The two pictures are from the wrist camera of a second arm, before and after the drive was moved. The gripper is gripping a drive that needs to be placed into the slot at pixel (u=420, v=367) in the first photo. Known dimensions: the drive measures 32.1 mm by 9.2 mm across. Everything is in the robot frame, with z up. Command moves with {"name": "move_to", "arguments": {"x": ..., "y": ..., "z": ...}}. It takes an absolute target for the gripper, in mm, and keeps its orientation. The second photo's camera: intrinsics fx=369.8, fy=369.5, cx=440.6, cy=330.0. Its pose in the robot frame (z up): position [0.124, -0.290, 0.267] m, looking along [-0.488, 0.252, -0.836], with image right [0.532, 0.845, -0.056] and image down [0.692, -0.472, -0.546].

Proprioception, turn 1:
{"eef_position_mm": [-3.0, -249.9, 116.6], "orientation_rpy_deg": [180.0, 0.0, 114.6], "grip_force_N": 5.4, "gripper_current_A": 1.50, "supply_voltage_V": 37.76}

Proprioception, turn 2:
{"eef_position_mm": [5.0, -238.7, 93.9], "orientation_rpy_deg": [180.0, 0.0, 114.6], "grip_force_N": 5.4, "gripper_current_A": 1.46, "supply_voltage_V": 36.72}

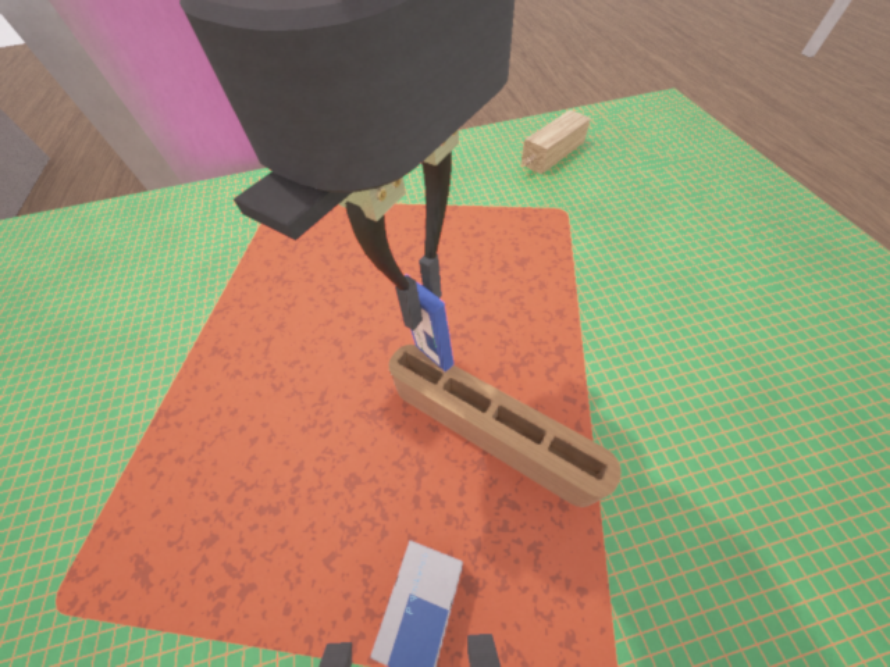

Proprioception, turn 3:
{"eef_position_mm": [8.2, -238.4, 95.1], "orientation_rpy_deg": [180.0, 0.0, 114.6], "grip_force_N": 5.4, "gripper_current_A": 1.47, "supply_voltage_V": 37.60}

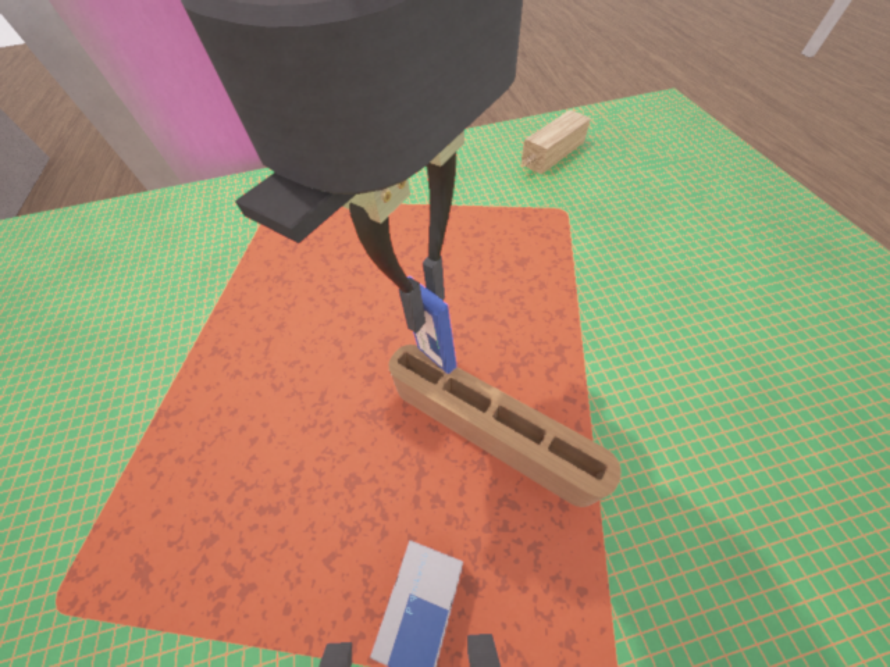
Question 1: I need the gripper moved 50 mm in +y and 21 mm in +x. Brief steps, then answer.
Now at [8.2, -238.4, 95.1]
Move by [21.0, 50.0, 0.0]
x: 8.2 + 21.0 = 29.2
y: -238.4 + 50.0 = -188.4
z: 95.1 + 0.0 = 95.1
Answer: {"name": "move_to", "arguments": {"x": 29.2, "y": -188.4, "z": 95.1}}

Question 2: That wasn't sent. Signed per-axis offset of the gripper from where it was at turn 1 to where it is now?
[11.2, 11.5, -21.5]
